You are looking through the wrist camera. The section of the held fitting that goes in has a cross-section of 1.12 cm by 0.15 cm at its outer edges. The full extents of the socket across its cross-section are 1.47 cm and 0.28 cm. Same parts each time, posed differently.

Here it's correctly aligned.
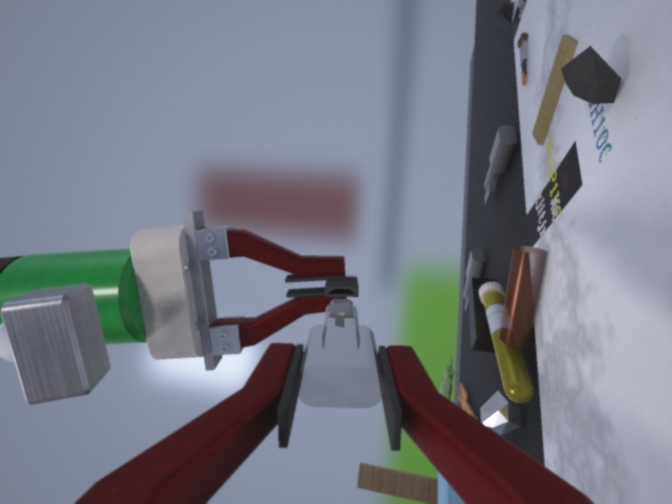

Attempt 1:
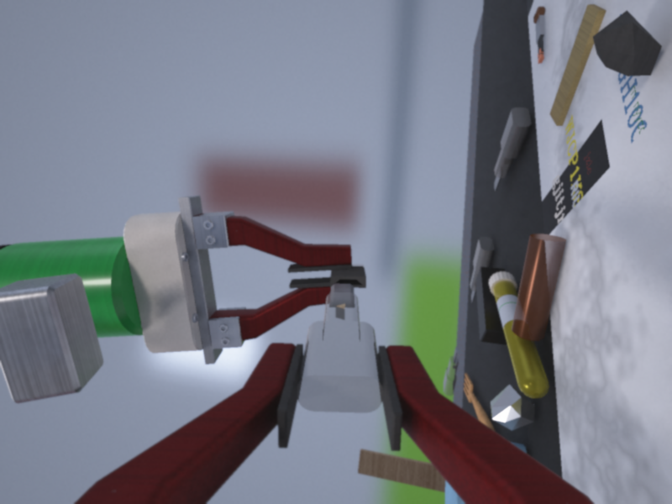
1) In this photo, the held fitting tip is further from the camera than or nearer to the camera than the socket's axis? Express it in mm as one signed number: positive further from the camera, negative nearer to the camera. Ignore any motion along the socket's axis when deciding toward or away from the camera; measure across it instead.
0
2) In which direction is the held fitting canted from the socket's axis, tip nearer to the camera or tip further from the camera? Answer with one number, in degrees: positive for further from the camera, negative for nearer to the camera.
-6
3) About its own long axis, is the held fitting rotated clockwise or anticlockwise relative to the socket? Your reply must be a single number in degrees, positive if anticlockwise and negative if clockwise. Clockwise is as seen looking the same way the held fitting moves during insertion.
0
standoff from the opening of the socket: 5 mm

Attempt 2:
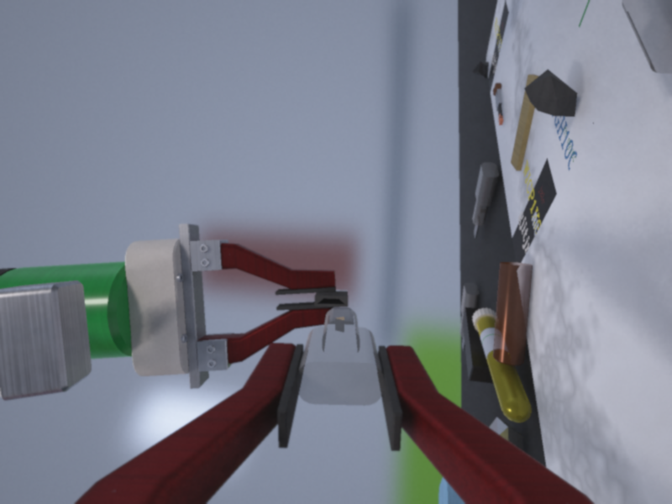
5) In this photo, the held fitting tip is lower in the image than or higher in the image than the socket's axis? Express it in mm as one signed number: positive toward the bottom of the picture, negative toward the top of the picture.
1
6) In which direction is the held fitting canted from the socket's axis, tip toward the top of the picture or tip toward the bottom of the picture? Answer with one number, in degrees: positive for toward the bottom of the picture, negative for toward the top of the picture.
-6
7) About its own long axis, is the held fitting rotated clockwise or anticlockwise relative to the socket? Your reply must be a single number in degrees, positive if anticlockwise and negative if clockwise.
0
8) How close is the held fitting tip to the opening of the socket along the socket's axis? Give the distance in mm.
Unclear from nearly end-on: roughly 0 to 20 mm. A side view would help.

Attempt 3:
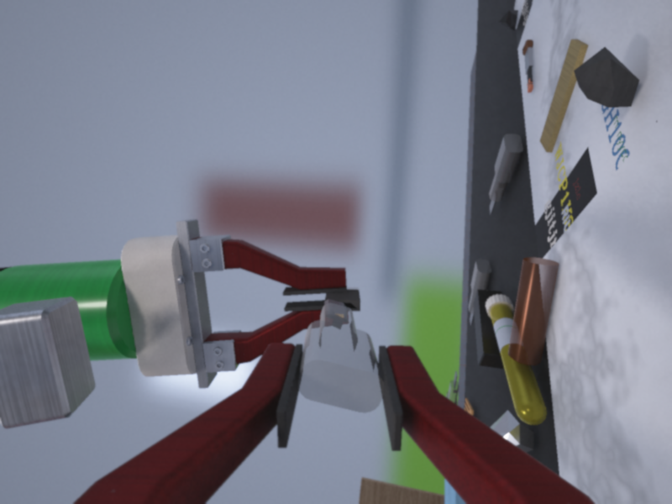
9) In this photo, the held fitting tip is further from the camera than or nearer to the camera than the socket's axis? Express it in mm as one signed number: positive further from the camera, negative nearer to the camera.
-2
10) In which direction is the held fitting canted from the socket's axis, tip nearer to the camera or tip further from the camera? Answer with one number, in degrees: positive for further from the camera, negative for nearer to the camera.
0
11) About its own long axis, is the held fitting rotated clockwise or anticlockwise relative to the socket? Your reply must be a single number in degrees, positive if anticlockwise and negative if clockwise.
-15
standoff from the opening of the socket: 3 mm

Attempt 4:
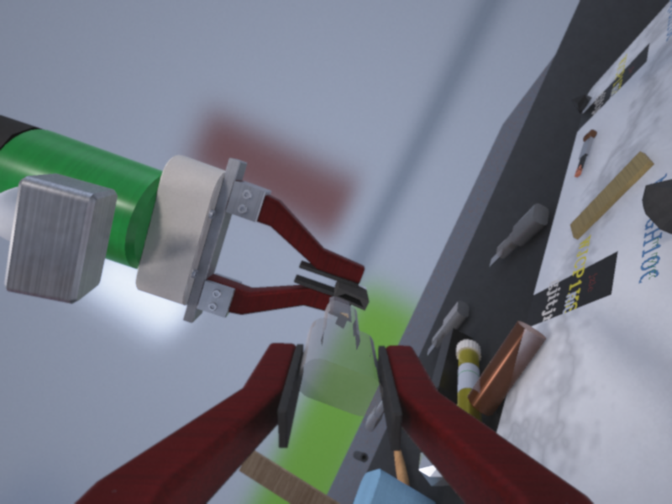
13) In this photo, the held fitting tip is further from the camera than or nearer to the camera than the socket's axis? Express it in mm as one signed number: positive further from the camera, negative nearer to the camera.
-3
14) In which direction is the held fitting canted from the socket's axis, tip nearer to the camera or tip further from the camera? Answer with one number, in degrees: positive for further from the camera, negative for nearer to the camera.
0
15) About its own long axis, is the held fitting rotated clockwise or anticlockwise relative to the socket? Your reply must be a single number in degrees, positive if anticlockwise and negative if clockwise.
2
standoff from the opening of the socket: 10 mm

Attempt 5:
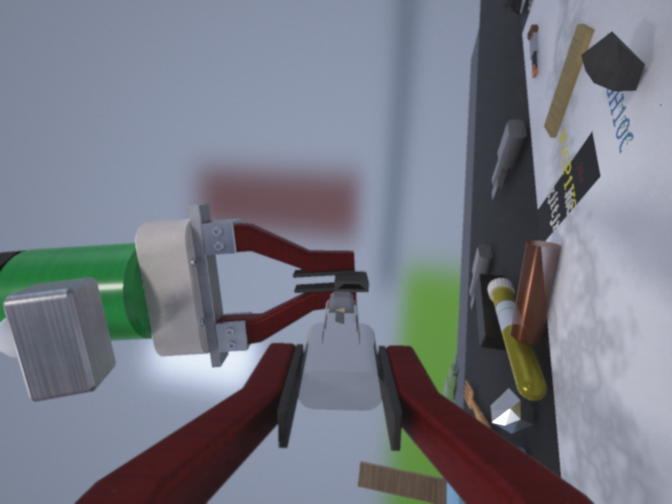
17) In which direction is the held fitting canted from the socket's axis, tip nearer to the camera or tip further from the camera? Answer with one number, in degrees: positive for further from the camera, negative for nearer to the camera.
-4
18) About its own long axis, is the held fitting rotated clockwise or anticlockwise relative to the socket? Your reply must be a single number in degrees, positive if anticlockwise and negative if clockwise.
0
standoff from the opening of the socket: 10 mm

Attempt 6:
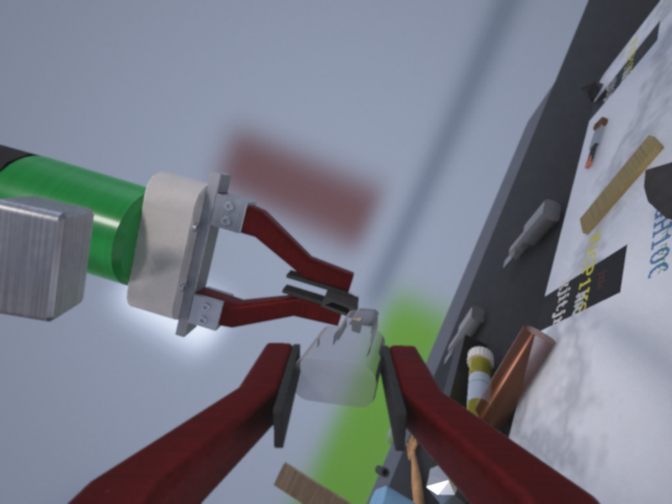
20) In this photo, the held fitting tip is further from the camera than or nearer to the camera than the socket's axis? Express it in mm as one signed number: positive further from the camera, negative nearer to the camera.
-2
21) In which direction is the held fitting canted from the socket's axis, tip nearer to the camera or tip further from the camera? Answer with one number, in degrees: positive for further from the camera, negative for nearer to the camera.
2
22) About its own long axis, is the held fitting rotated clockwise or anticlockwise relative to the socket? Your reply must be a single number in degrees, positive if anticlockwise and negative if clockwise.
20
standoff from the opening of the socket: 3 mm

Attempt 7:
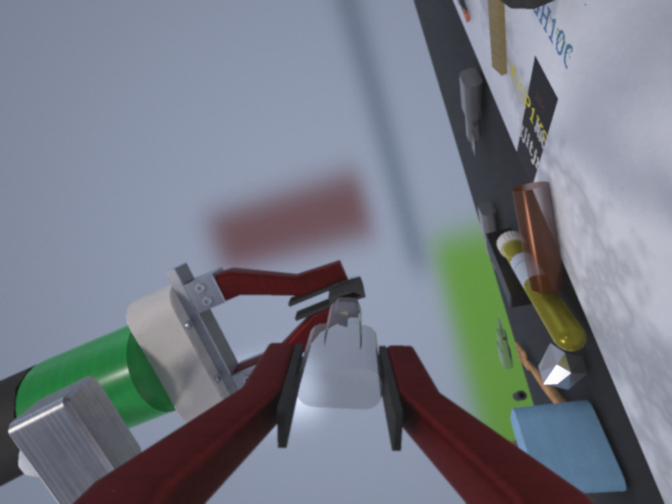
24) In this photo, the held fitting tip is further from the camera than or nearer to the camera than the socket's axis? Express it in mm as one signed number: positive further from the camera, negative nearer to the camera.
0
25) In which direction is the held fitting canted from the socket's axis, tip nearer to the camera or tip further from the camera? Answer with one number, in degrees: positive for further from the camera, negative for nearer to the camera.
-1
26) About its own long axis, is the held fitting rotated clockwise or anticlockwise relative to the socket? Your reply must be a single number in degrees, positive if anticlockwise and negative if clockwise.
-20
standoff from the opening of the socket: 2 mm
